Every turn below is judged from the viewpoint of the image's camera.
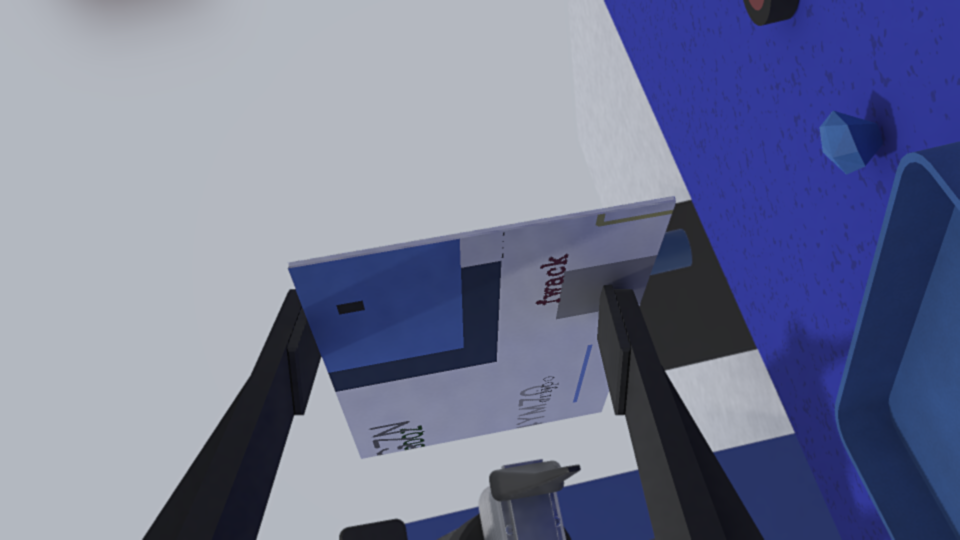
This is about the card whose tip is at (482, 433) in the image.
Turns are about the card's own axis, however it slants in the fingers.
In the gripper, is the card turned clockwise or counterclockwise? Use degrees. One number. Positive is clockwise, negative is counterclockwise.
-11
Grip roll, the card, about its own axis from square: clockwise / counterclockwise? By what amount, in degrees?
counterclockwise, 11°
